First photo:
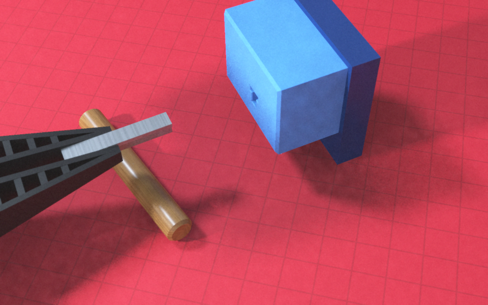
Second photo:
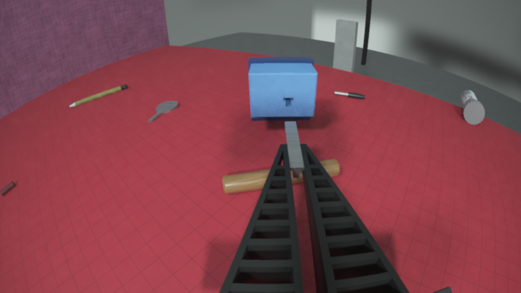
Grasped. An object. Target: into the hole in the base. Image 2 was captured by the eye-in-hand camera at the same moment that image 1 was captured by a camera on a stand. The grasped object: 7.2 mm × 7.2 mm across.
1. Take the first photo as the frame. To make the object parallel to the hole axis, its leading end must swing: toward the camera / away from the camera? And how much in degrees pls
Away, 1 degree

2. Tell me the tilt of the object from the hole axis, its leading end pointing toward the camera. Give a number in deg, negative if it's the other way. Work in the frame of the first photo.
+1

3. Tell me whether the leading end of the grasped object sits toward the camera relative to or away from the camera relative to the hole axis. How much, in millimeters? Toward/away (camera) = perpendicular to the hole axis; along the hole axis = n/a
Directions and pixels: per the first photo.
Away, 0.9 mm

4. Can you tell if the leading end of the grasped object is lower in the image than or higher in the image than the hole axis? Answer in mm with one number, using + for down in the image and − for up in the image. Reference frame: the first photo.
-1.2
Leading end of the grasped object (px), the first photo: [170, 123]
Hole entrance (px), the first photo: [253, 98]
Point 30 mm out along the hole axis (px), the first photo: [187, 120]
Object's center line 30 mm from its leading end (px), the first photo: [100, 148]
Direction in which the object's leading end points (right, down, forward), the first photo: [0.91, -0.35, 0.23]
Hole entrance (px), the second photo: [288, 102]
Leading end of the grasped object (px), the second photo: [290, 126]
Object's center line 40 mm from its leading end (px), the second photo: [295, 167]
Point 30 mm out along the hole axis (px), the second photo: [291, 120]
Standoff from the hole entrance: 37.3 mm
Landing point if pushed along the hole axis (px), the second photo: [286, 102]
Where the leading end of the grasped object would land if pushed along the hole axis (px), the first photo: [252, 95]
